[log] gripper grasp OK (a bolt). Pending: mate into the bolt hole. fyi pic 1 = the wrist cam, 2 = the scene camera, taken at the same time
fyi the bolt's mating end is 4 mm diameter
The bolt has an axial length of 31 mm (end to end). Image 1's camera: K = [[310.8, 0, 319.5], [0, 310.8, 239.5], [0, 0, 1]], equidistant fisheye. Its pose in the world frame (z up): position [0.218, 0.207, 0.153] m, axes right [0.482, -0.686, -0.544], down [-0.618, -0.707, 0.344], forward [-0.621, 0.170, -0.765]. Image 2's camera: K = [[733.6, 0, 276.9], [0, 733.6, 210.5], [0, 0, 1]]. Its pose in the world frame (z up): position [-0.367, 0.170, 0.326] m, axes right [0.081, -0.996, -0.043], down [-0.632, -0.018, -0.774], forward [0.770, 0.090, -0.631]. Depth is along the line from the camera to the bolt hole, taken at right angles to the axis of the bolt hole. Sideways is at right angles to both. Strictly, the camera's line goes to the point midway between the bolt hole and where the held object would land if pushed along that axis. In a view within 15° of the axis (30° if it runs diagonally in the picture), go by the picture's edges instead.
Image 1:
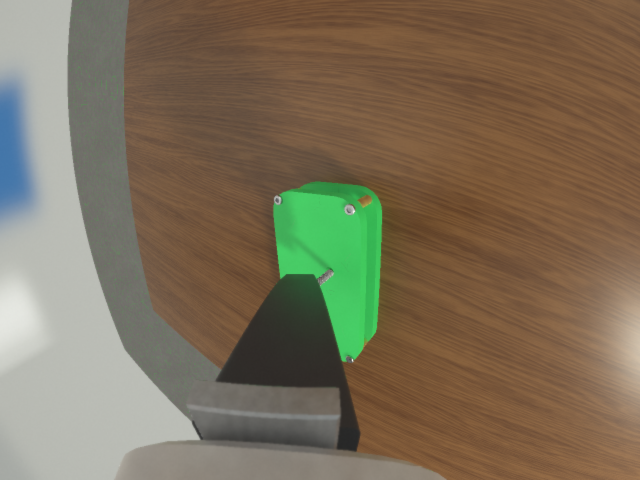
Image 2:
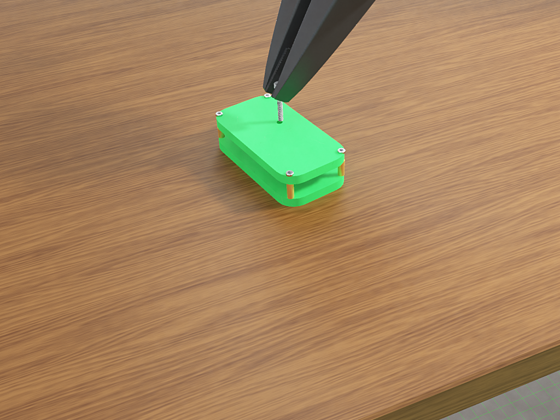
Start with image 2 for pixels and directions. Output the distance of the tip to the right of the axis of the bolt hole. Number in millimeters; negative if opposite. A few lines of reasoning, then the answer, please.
Tip at (280, 119), bolt hole at (279, 122)
Gap along the axis ≈ 1.4 mm
Pushed straight in, it lands at (280, 121)
Its miss has a component of 1.3 px to the right
Scale that way ≈ 1.32 px/mm
Offset = 1.3 / 1.32 = 1.0 mm
So: 1.0
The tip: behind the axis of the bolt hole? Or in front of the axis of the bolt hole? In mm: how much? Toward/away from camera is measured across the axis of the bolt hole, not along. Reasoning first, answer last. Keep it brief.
Image 2: tip at (280, 119), bolt hole at (279, 122)
Image 1: tip at (330, 272), bolt hole at (329, 271)
Let g be the gap along the axis, d the offset away from image 2's camera, and s the offset to the right in image 2
s ≈ 1.0 mm
In image 2 it looks 1.6 mm out along the axis: 0.85 g + 0.53 d = 1.6
In image 1 it looks 0.2 mm out along the axis: 0.67 g - 0.73 d - 0.16 s = 0.2
Solving: g = 1.4 mm, d = 0.8 mm
So: Behind, 0.8 mm
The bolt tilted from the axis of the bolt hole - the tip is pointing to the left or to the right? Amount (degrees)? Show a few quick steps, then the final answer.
Tip at (280, 119)
10 mm back along its center line: (280, 108)
If it were straight, that would be at (280, 108)
The difference has a component of 0.0 px to the left
At about 1.33 px/mm, that's 0.0 / 1.33 = 0.0 mm
Its rear end leans asin(0.0 / 10) = 0° that way
So: 0 degrees
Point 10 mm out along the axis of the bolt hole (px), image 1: (319, 279)
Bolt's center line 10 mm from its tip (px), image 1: (320, 280)
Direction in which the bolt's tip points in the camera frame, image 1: [0.54, -0.34, 0.77]
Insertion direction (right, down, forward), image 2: [0.04, 0.77, 0.63]
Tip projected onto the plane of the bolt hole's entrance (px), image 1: (331, 271)
